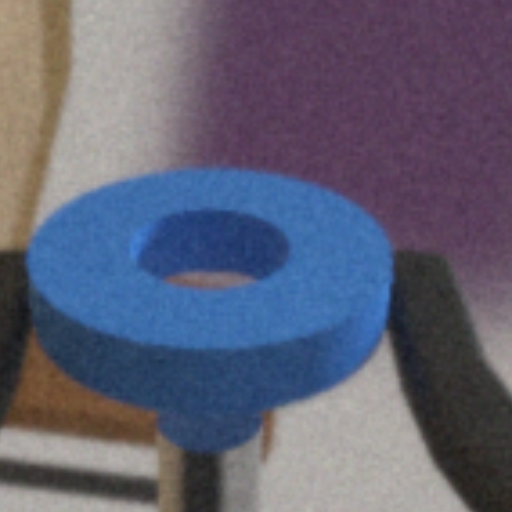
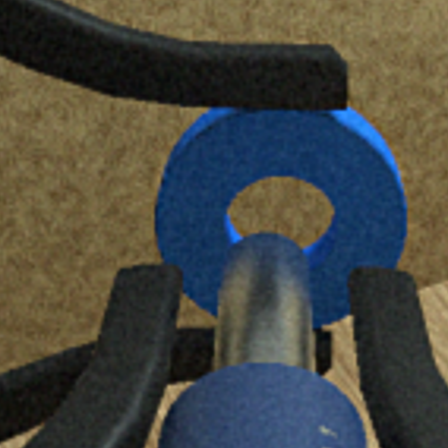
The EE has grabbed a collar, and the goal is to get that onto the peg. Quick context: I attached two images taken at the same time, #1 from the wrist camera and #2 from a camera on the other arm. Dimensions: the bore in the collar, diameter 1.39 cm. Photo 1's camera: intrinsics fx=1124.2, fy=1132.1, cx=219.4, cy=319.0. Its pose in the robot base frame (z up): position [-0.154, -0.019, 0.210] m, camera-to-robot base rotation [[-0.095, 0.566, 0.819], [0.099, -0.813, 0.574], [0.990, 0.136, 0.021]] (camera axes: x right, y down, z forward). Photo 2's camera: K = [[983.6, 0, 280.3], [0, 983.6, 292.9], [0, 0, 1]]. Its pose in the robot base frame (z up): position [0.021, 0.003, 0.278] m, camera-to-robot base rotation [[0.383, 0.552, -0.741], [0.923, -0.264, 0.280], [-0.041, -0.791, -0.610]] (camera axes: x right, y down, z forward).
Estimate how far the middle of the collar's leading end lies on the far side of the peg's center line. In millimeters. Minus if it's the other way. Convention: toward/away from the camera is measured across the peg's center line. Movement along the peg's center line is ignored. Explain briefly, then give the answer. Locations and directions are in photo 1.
Photo 1: leading end at (209, 310), peg at (209, 418)
Photo 2: leading end at (280, 228), peg at (265, 271)
Let g be the gap along the axis, d the offset away from photo 1's camera, and s the offset to the right in photo 1
s ≈ 0.0 mm
In photo 1 it looks 9.5 mm out along the axis: 0.79 g + 0.61 d = 9.5
In photo 2 it looks 1.8 mm across the axis (right is positive): 1.0 d = 1.8
Solving: g = 10.6 mm, d = 1.8 mm
=> 1.8

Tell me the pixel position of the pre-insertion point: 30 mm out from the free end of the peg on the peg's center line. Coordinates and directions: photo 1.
(209, 112)

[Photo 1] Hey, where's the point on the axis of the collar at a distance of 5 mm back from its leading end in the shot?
(209, 261)

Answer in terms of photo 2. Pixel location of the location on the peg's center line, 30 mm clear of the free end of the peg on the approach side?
(267, 165)

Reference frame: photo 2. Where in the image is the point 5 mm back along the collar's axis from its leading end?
(280, 210)

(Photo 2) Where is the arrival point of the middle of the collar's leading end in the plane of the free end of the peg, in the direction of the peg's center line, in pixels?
(281, 271)

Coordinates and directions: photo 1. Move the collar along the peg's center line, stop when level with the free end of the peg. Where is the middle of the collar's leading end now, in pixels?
(209, 406)

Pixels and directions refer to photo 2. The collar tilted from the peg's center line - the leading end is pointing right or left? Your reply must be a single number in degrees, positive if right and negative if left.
0

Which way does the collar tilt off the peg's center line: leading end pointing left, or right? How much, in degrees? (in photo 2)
0°
